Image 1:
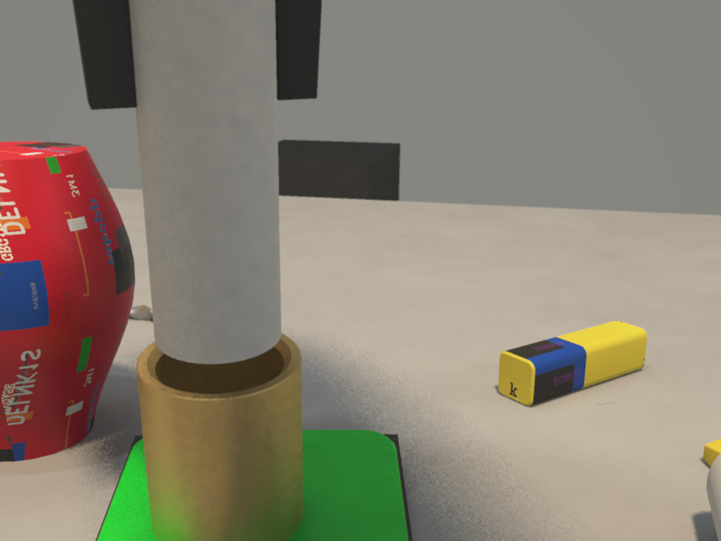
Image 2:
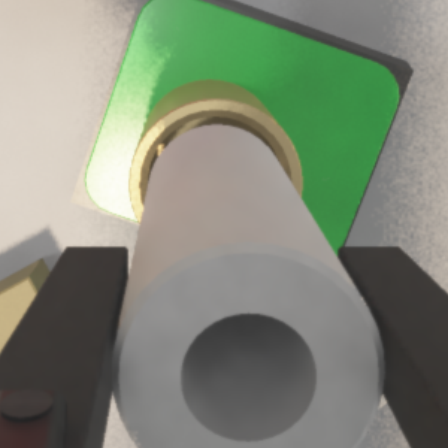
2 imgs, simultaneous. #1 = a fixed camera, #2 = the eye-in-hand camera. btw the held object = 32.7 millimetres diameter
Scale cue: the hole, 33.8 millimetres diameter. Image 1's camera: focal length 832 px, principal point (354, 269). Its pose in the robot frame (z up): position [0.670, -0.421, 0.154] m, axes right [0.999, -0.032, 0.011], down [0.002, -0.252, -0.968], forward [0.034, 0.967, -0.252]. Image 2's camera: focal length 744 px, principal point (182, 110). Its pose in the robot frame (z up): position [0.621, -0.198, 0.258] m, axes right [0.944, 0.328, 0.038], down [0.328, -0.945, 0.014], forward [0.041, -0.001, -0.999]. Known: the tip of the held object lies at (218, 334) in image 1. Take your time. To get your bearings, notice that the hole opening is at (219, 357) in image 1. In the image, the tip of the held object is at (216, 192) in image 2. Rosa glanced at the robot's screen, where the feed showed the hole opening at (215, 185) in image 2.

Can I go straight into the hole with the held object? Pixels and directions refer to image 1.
Yes. It's lined up and straight, so guide it straight in.

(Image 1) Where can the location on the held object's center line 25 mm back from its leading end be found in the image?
(214, 244)

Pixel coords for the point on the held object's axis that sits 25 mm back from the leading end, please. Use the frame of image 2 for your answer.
(221, 222)

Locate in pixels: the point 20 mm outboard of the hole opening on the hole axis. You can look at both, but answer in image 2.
(219, 206)

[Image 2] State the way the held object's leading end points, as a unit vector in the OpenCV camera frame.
[0.00, -0.13, 0.99]

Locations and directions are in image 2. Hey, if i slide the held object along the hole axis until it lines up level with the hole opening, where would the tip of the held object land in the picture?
(215, 185)

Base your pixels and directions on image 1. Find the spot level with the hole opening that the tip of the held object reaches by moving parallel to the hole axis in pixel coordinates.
(220, 357)
